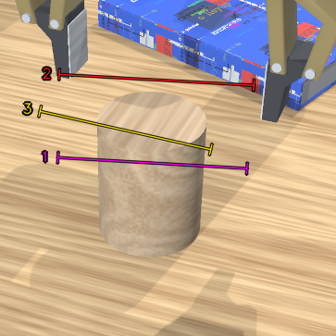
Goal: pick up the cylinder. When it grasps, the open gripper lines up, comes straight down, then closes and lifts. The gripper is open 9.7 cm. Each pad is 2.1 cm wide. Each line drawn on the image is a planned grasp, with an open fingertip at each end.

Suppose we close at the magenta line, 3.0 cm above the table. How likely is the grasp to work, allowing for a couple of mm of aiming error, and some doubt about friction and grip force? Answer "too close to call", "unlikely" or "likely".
likely
